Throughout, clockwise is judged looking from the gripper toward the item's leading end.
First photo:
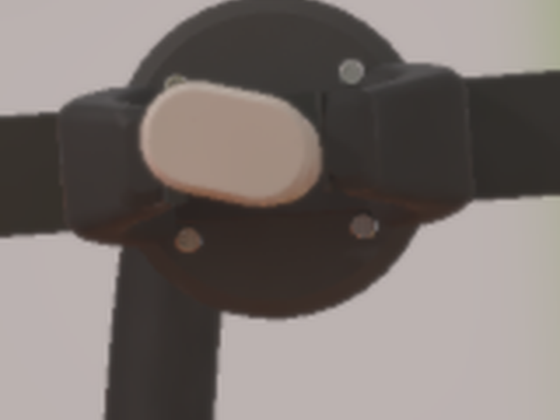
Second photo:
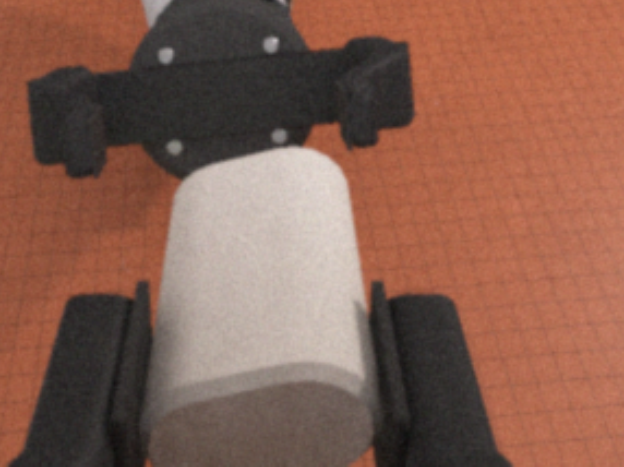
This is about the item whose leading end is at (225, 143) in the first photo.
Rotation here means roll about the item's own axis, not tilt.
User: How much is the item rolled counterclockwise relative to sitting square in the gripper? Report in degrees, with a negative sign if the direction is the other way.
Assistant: 16
